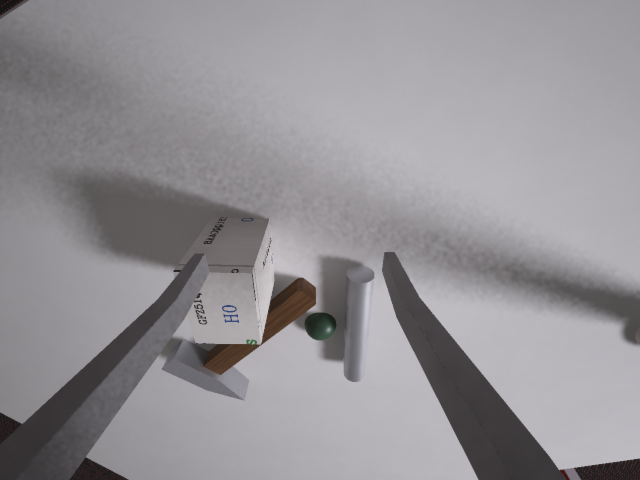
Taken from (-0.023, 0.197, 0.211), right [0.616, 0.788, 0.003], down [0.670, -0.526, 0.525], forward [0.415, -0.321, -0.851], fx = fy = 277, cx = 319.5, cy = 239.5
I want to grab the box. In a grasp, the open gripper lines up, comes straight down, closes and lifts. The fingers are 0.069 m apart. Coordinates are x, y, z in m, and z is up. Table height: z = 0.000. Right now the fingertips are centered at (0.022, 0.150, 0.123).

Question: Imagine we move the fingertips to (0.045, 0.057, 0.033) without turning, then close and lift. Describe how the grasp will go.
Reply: It's held firmly, and lifts cleanly.

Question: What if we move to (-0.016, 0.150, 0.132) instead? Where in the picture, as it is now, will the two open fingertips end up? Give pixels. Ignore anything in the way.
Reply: (100, 202) and (324, 200)

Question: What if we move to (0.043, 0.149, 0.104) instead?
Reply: (253, 268) and (397, 267)

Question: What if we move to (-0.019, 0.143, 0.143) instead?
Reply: (51, 222) and (299, 220)

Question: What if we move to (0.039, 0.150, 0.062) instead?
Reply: (263, 220) and (377, 219)

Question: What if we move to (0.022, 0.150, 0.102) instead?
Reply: (223, 235) and (373, 234)

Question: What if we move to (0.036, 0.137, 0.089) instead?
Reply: (233, 252) and (363, 251)

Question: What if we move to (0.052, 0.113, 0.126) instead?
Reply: (203, 347) and (349, 346)

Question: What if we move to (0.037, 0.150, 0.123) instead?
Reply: (235, 285) and (402, 283)
